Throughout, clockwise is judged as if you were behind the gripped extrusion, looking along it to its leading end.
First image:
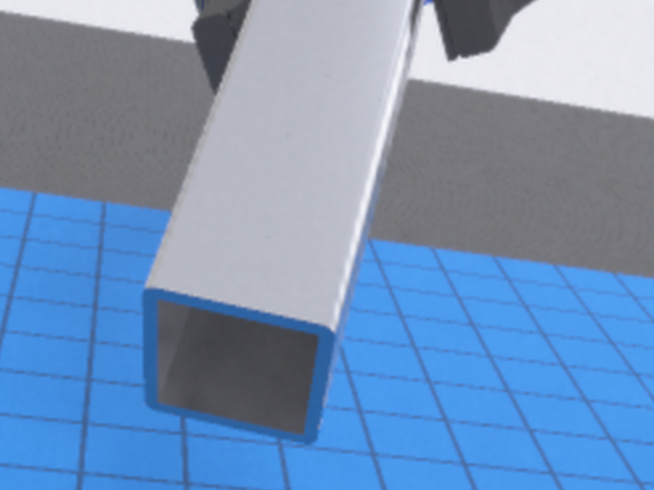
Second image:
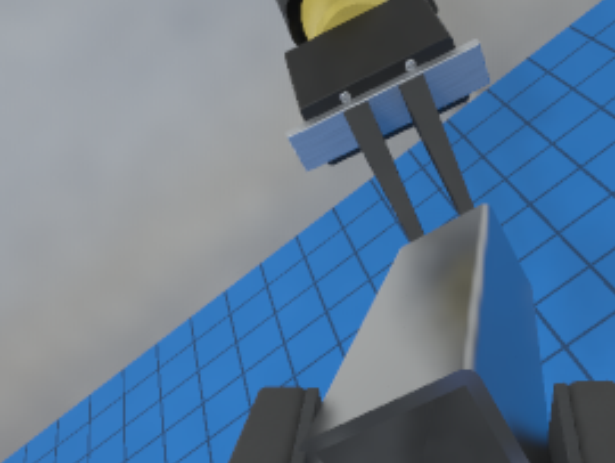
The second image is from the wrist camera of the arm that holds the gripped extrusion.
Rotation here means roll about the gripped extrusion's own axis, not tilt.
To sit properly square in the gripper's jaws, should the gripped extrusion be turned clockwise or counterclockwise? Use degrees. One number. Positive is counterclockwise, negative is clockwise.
-27
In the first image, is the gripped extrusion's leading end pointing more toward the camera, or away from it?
toward
